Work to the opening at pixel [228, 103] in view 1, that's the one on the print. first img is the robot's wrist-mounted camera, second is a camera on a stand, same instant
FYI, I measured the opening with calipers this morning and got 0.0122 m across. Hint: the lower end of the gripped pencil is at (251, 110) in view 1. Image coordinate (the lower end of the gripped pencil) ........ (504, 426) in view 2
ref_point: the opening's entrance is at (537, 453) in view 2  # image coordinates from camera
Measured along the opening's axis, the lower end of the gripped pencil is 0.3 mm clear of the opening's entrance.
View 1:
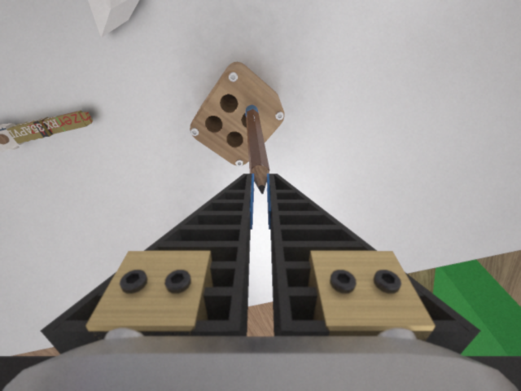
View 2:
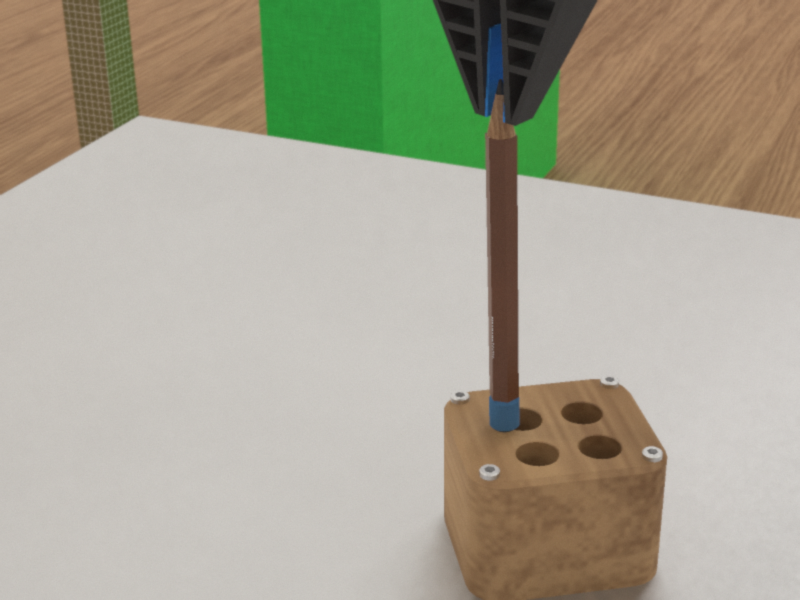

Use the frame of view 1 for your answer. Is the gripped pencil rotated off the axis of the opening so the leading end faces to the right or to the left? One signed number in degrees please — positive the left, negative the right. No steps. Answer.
2
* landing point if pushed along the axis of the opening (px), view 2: (504, 426)
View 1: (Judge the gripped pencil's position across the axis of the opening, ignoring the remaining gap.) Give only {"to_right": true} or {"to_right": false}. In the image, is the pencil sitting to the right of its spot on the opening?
{"to_right": true}
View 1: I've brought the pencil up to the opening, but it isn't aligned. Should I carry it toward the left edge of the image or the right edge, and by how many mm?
The left edge, 15.9 mm
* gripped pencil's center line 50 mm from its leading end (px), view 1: (255, 137)
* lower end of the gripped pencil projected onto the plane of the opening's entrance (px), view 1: (251, 110)
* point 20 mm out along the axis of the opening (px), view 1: (226, 112)
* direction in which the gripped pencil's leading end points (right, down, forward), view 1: [-0.06, -0.55, 0.83]
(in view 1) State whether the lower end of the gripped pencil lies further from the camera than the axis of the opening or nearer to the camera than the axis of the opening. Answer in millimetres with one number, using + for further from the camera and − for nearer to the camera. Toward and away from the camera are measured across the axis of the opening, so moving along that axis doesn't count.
2.4
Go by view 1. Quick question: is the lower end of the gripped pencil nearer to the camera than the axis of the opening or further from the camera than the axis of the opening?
further
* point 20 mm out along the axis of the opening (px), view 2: (539, 392)
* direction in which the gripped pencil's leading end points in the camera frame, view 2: [0.04, 0.89, 0.45]
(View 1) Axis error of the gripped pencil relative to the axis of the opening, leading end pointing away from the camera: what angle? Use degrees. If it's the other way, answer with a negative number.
1
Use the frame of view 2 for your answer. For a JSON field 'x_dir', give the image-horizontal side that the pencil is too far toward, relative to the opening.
left
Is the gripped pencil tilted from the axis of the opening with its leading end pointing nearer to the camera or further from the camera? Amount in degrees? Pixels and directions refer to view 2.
nearer, 1°
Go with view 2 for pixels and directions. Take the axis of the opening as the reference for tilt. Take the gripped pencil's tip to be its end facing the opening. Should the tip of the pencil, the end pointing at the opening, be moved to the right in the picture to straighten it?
No
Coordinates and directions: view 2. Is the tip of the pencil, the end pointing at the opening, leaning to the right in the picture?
Yes
